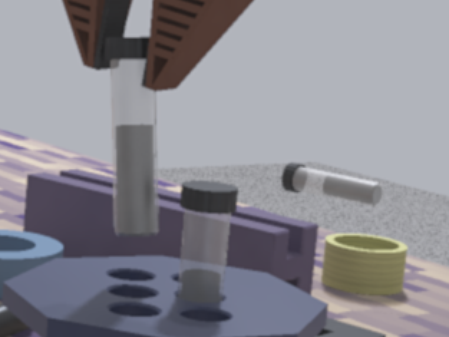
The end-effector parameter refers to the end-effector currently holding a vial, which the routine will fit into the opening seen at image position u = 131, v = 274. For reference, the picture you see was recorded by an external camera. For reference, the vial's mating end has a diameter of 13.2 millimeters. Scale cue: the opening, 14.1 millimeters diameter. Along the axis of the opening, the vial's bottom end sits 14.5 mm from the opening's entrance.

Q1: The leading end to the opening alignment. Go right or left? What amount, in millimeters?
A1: 0.7 mm left

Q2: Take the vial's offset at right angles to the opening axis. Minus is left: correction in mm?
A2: -0.7 mm

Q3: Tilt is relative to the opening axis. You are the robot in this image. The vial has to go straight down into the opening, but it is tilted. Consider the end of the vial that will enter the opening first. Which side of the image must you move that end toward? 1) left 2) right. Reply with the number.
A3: 1

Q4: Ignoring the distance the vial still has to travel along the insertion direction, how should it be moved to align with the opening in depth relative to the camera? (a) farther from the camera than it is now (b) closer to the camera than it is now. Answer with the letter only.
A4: a

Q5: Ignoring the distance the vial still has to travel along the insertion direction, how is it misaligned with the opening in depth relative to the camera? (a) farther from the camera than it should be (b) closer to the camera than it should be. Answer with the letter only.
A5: b
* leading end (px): (136, 233)
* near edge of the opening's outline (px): (130, 280)
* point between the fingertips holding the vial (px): (129, 77)
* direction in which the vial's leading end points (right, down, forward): [0.02, 1.00, 0.07]
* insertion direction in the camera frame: [-0.09, 0.99, 0.14]
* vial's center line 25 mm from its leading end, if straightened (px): (143, 151)
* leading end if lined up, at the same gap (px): (134, 228)
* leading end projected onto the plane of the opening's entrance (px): (132, 281)
